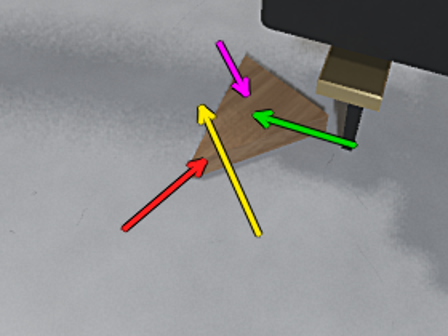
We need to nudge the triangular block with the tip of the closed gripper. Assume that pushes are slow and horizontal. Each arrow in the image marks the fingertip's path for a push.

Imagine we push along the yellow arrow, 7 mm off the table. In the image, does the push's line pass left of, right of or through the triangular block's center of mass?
Left of it

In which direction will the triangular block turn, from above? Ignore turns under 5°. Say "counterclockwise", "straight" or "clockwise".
clockwise
